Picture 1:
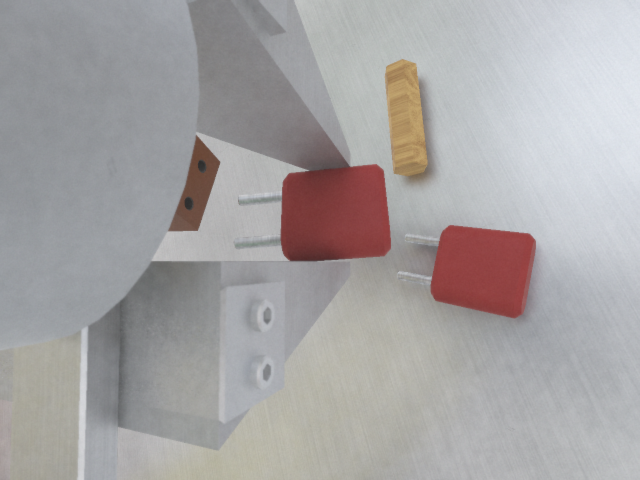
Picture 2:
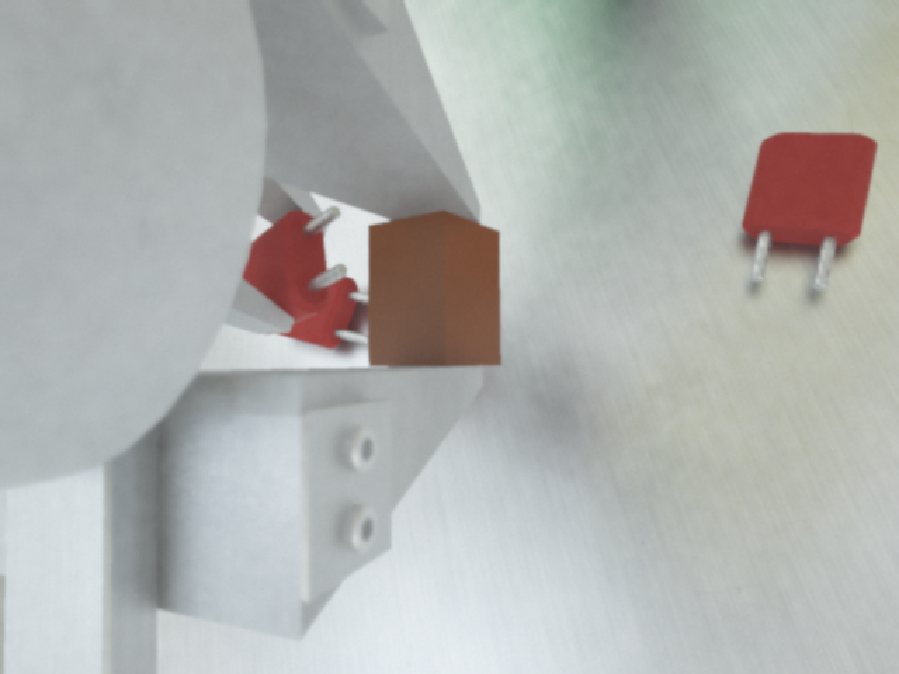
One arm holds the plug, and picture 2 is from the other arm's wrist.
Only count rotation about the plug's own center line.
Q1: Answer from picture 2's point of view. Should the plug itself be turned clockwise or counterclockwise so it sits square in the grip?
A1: clockwise
